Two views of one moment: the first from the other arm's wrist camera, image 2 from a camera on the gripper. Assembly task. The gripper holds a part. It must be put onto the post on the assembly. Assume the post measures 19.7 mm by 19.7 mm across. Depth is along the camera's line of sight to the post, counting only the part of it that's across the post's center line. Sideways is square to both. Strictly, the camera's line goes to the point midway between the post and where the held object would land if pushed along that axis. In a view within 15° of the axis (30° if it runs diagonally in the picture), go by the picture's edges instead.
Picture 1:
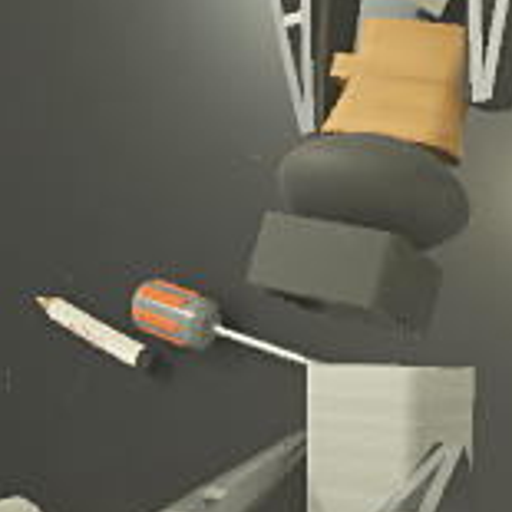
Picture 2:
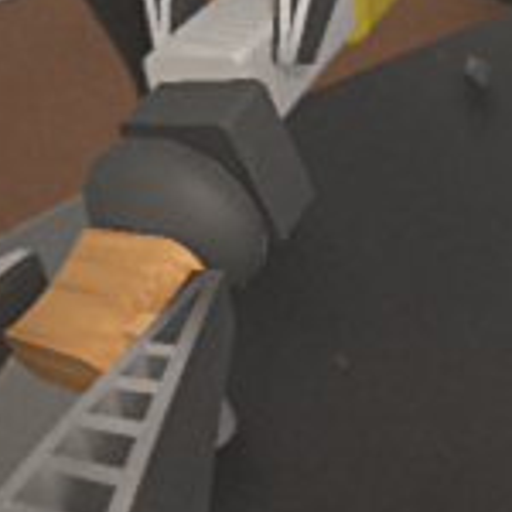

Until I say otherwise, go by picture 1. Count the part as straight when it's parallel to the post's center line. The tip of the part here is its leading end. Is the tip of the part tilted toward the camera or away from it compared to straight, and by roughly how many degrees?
Toward the camera, 2°

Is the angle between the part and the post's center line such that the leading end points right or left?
left

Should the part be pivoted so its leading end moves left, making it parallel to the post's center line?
no

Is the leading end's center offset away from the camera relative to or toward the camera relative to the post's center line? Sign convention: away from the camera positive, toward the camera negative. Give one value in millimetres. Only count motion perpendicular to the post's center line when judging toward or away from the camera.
6.9

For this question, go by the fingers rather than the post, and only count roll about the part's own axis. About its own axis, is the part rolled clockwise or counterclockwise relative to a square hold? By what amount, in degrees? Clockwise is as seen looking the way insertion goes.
counterclockwise, 11 deg

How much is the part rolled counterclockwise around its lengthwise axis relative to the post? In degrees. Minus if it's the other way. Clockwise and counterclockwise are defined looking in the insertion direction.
10

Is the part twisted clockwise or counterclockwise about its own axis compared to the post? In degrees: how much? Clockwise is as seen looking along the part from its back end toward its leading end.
counterclockwise, 10 deg
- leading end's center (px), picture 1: (339, 311)
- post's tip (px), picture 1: (392, 366)
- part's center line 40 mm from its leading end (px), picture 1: (414, 76)
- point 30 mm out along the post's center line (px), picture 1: (409, 165)
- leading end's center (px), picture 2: (235, 138)
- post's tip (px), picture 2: (200, 106)
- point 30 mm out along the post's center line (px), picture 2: (108, 209)
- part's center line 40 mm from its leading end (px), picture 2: (91, 327)
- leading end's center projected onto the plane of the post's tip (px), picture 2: (256, 113)
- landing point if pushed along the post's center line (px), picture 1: (336, 364)
